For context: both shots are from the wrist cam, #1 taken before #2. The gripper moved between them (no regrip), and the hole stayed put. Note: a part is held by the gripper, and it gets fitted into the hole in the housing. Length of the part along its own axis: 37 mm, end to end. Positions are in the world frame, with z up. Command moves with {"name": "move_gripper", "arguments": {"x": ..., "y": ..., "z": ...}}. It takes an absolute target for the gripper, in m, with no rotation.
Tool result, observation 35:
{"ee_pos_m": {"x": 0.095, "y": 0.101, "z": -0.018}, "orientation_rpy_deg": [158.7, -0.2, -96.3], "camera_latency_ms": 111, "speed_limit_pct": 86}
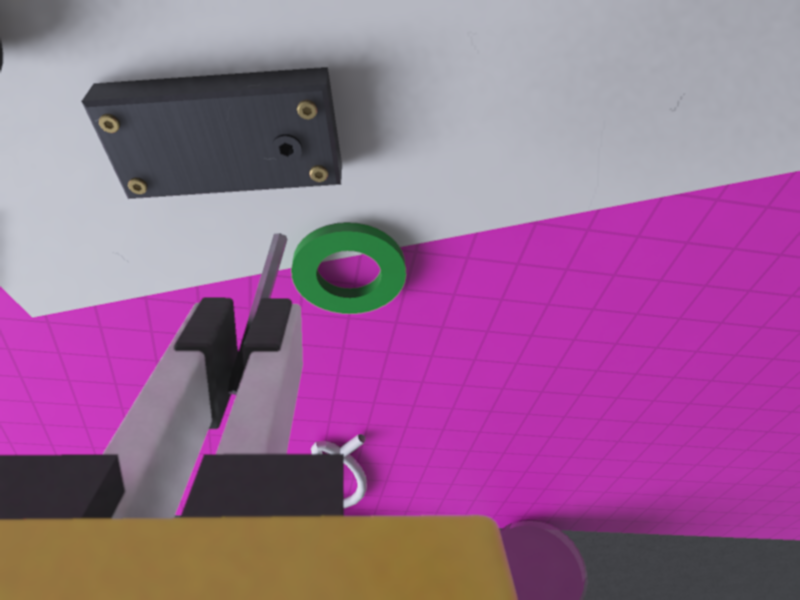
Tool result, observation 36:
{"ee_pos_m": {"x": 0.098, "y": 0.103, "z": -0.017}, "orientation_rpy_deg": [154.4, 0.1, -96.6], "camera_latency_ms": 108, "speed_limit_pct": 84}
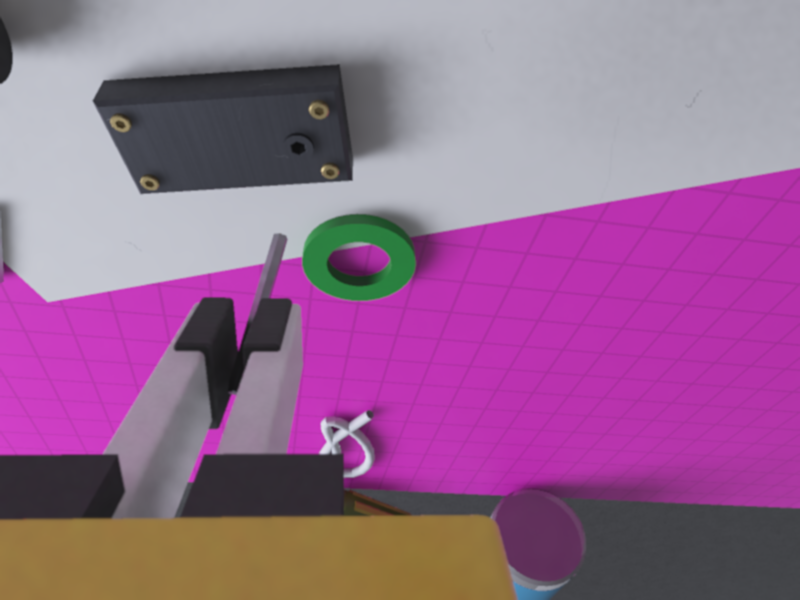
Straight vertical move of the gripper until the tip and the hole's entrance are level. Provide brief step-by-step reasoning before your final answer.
Now at {"x": 0.098, "y": 0.103, "z": -0.017}
Move by {"x": 0.000, "y": 0.000, "z": -0.033}
x: 0.098 + 0.000 = 0.098
y: 0.103 + 0.000 = 0.103
z: -0.017 - 0.033 = -0.050
Final answer: {"name": "move_gripper", "arguments": {"x": 0.098, "y": 0.103, "z": -0.050}}
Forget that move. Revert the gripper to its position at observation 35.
{"name": "move_gripper", "arguments": {"x": 0.095, "y": 0.101, "z": -0.018}}
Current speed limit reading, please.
84%
